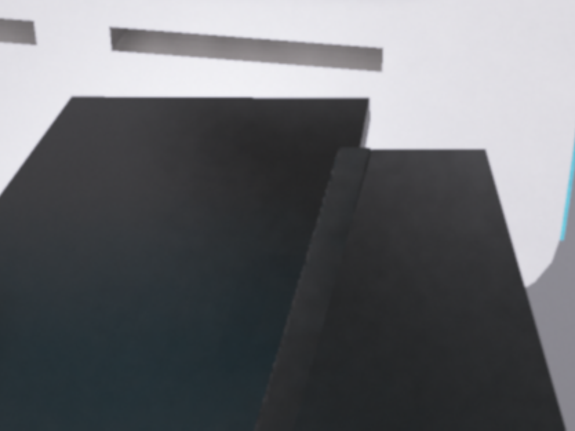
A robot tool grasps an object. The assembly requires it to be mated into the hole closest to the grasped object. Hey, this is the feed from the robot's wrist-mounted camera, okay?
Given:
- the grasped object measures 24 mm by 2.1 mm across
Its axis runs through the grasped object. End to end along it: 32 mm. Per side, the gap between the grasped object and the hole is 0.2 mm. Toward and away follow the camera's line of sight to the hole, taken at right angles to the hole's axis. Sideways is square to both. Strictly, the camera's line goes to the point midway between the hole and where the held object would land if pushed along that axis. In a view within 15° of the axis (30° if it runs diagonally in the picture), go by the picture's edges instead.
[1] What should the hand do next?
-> Roll the object 4° clockwise, as seen from its rear end. Then guide it straight in.
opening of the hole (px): (246, 49)
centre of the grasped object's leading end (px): (222, 106)
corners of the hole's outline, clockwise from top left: (108, 26), (383, 47), (382, 72), (111, 51)
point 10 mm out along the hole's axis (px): (216, 114)
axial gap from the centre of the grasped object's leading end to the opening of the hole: 9 mm
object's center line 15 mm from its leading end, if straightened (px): (162, 236)
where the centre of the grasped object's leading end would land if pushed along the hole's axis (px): (248, 49)
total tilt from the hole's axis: 1°
